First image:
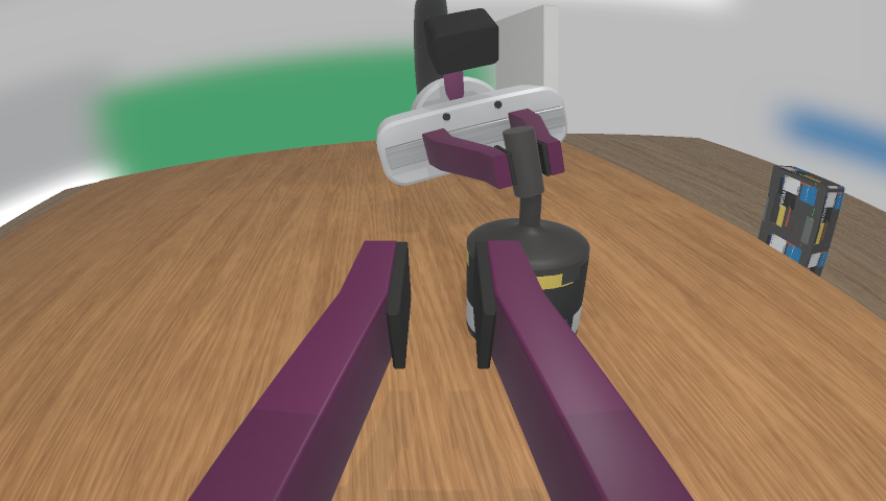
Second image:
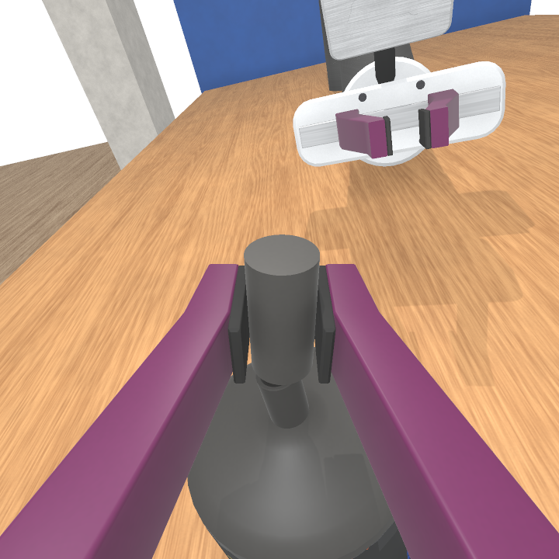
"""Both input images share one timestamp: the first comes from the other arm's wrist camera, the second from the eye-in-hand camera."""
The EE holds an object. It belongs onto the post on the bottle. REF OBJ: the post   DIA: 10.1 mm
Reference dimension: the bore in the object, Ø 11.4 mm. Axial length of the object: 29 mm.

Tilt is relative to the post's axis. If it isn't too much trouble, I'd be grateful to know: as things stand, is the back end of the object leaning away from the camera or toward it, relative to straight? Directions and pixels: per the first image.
Toward
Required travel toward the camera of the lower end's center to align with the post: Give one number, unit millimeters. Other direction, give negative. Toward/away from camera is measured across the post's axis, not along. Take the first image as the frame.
-2.2
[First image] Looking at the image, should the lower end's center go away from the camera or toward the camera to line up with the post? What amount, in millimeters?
away, 2.2 mm
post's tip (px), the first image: (531,194)
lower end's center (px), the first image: (529,192)
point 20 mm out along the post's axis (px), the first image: (532,151)
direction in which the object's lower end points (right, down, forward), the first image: [0.23, 0.88, 0.42]
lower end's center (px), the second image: (282,360)
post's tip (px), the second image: (276,372)
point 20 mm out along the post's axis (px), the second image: (255,305)
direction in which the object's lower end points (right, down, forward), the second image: [0.00, 0.82, 0.58]
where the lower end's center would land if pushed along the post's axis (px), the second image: (283,365)
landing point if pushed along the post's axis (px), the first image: (529,195)
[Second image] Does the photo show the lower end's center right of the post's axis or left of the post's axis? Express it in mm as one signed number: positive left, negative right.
-1.9
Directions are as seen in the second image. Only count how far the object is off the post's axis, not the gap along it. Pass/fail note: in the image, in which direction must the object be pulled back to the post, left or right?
Left
